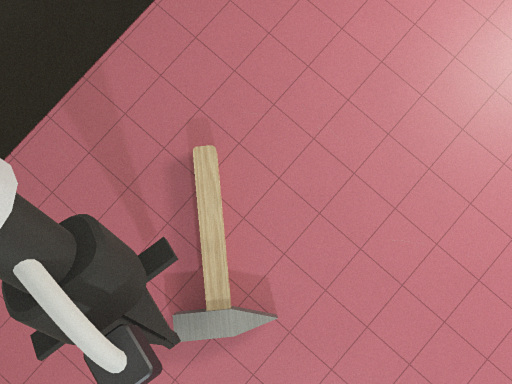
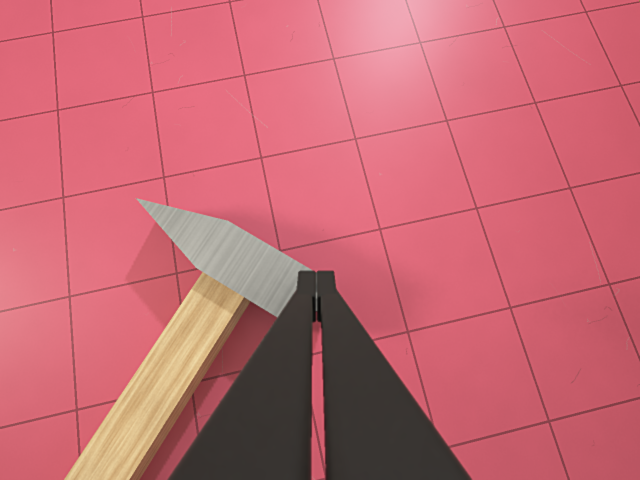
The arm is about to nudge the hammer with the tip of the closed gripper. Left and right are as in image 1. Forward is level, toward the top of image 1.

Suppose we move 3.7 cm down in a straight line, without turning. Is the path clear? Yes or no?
No
